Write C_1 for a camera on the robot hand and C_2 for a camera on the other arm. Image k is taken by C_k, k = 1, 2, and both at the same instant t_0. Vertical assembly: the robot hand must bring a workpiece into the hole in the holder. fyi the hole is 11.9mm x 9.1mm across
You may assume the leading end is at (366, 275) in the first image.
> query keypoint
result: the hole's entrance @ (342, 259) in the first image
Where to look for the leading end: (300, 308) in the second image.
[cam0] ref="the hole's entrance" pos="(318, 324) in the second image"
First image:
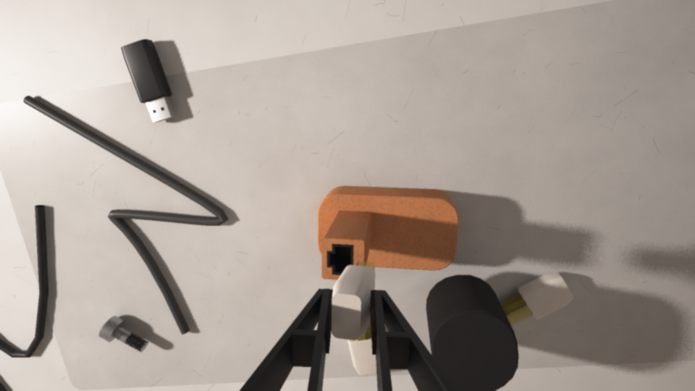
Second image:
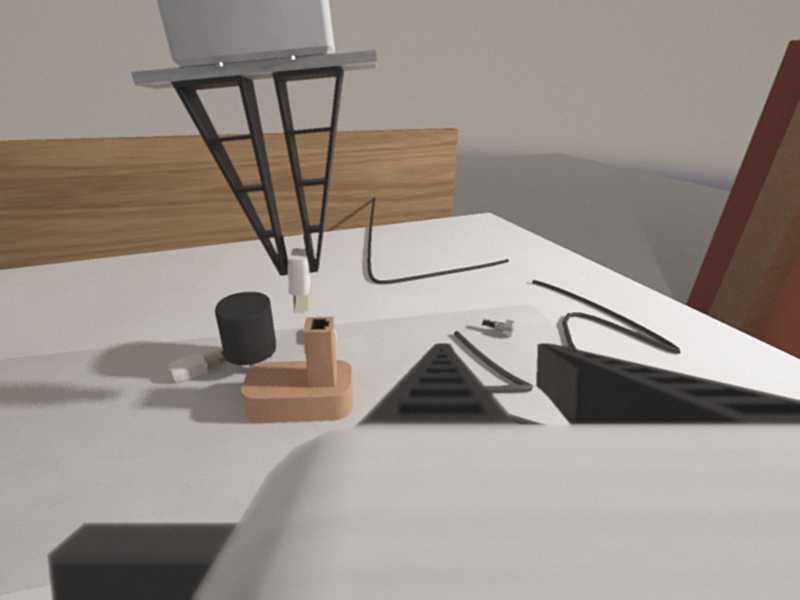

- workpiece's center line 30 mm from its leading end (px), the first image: (351, 305)
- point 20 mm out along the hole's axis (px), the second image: (316, 296)
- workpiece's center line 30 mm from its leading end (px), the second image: (299, 267)
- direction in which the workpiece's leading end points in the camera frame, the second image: [-0.11, 0.84, 0.54]
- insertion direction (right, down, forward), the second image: [-0.02, 0.88, 0.47]
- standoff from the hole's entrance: 10.9 mm
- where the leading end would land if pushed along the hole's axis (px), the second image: (301, 323)
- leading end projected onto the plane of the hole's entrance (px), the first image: (368, 264)
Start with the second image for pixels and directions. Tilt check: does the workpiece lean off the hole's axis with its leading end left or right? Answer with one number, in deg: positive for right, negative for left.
-4
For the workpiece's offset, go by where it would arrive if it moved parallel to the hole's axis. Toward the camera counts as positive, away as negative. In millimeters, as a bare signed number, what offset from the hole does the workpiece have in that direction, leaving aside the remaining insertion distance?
-3.2
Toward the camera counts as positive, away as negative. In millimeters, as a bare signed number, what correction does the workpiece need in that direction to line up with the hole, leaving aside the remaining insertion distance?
3.2
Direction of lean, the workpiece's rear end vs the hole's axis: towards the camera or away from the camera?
towards
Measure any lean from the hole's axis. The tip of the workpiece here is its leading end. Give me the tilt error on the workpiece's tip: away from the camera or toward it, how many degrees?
Away from the camera, 5°
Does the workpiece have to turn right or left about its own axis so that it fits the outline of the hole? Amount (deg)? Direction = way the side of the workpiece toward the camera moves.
0°
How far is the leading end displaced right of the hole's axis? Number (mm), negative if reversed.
-10.7
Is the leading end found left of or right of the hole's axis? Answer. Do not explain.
left
